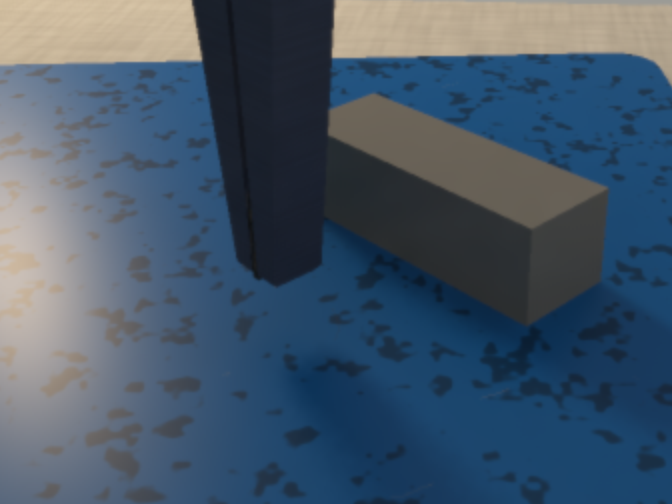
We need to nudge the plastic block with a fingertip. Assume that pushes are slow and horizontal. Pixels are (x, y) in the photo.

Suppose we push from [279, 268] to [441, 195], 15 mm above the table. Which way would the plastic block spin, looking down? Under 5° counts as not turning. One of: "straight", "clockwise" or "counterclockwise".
straight
